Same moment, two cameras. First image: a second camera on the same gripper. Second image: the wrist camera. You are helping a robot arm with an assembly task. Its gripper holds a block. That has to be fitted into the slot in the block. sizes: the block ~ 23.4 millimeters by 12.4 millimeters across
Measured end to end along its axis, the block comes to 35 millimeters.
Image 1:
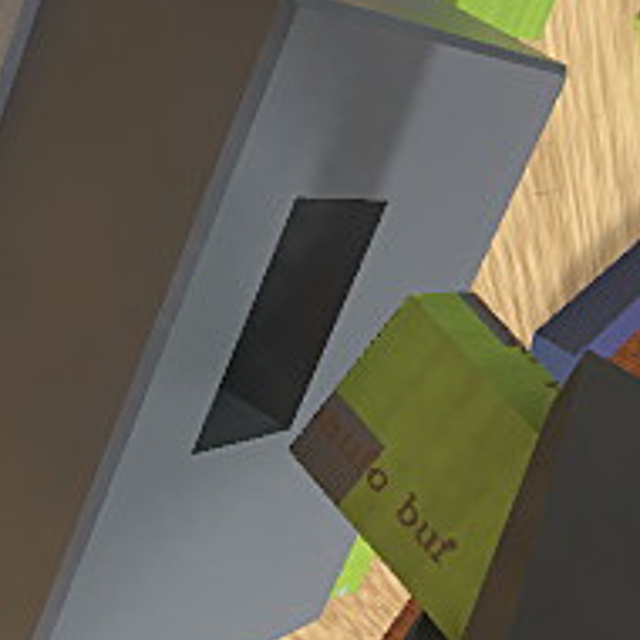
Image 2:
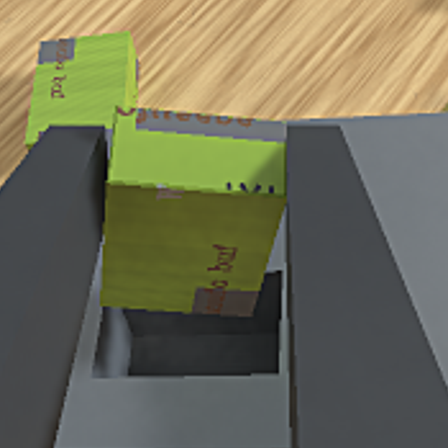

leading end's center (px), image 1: (379, 367)
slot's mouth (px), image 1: (292, 323)
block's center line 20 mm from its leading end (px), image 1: (498, 502)
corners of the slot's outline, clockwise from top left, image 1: (295, 197), (389, 200), (290, 429), (190, 455)
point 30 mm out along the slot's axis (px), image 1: (520, 462)
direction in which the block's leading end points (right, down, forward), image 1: [-0.66, -0.72, 0.20]
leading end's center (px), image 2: (178, 276)
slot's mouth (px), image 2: (189, 323)
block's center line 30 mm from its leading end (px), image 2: (196, 170)
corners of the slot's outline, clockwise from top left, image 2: (108, 276), (282, 270), (278, 374), (90, 378)
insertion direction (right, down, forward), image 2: [0.12, 0.68, 0.72]
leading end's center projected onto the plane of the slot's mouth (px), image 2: (189, 312)
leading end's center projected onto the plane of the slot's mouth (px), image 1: (303, 321)

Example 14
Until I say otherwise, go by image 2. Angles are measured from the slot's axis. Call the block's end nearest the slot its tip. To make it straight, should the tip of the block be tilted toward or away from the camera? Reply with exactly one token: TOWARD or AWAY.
TOWARD

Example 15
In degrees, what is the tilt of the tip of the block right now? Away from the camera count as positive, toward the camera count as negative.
+10°

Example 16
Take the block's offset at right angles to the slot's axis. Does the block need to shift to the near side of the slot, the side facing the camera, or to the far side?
near

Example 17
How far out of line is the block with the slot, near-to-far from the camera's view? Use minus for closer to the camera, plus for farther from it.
+1.9 mm

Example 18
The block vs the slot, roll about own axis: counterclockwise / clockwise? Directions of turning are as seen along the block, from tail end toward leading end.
counterclockwise

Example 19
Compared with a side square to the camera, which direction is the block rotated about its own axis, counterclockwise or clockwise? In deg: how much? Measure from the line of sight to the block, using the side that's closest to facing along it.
counterclockwise, 6 degrees

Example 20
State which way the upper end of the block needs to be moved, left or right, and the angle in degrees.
Left, 13 degrees
